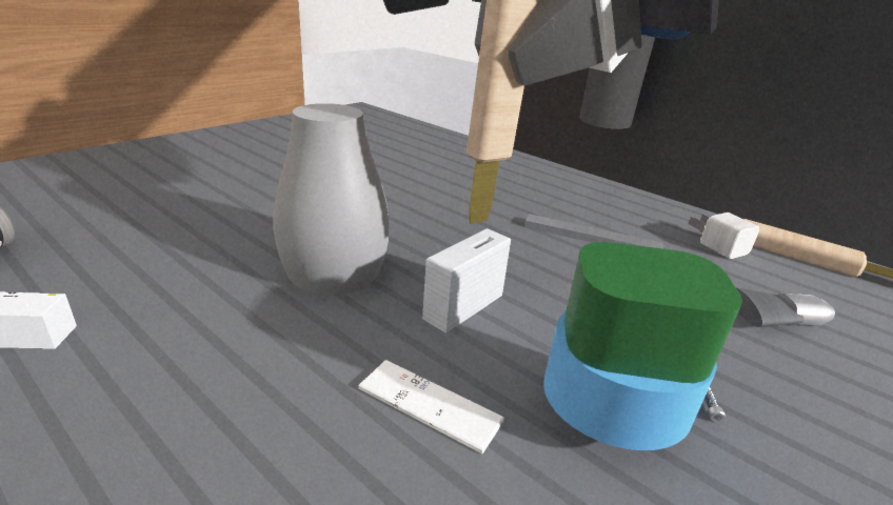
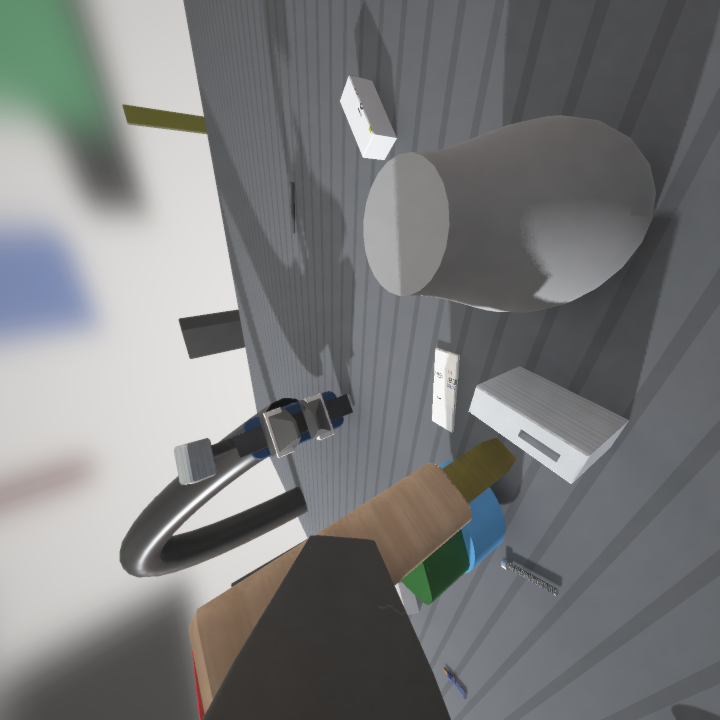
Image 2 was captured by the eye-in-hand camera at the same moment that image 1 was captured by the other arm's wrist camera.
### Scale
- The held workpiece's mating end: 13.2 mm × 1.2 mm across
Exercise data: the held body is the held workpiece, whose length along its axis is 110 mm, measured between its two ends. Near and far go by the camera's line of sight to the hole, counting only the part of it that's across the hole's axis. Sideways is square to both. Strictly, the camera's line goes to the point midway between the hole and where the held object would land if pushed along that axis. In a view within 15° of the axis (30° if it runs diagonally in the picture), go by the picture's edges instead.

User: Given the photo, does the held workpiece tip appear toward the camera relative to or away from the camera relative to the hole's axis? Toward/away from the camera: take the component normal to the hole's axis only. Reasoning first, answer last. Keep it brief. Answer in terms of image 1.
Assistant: Image 1: tip at (478,222), hole at (482,242)
Image 2: tip at (506,448), hole at (537,445)
Let g be the gap along the axis, d the offset away from image 1's camera, and s the offset to the right in image 1
s ≈ -3.4 mm
In image 1 it looks 9.6 mm out along the axis: 0.88 g + 0.47 d = 9.6
In image 2 it looks 9.7 mm out along the axis: 0.64 g - 0.61 d + 0.47 s = 9.7
Solving: g = 13.3 mm, d = -4.5 mm
Answer: toward
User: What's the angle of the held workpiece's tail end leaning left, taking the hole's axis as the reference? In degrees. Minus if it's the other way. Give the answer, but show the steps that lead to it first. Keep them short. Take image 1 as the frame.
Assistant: Tip at (478,222)
50 mm back along its center line: (494,121)
If it were straight, that would be at (490,121)
The difference has a component of 4.0 px right
At about 2.25 px/mm, that's 4.0 / 2.25 = 1.8 mm
Its tail end leans asin(1.8 / 50) = 2° that way, so its tip points left
Answer: -2
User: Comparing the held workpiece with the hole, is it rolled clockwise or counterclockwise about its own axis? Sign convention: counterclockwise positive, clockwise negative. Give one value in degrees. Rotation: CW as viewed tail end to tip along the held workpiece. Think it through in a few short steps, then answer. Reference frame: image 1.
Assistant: Across its tip, its midline runs from (469,223) to (486,220)
Matched to the hole, that would run from (471,225) to (484,219)
So it's rolled about 17° clockwise
Answer: -17
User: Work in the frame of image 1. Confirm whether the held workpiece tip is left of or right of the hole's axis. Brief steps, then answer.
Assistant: Tip at (478,222), hole at (482,242)
Gap along the axis ≈ 13.3 mm
Pushed straight in, it lands at (475,245)
Its miss has a component of 6.7 px left
Scale that way ≈ 1.97 px/mm
Offset = 6.7 / 1.97 = 3.4 mm
Answer: left
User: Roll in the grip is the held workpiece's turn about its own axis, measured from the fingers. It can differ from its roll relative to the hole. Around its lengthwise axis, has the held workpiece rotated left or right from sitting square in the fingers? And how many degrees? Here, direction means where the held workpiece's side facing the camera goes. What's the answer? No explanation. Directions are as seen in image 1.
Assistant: left, 11°
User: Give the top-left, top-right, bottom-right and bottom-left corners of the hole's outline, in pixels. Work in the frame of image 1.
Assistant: (469,246), (488,236), (495,239), (476,249)
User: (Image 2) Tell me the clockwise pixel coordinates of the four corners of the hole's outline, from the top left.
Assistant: (520,428), (560,455), (556,462), (517,436)
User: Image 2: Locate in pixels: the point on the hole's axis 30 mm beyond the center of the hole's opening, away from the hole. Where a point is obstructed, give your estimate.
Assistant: (492,477)
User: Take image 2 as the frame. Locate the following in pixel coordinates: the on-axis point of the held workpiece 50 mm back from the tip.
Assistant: (412,516)
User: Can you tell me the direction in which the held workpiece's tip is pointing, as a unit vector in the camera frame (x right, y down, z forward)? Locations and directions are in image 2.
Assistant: [0.83, -0.28, 0.49]
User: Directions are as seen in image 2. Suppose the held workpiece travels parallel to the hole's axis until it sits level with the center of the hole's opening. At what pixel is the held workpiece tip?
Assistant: (524,435)
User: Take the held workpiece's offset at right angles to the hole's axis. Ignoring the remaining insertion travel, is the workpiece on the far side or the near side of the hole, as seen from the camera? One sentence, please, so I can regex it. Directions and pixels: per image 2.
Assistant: It is on the far side.
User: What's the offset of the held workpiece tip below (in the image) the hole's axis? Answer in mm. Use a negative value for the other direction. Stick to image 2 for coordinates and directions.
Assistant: -5.4
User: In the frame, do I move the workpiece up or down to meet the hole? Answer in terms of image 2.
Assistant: down
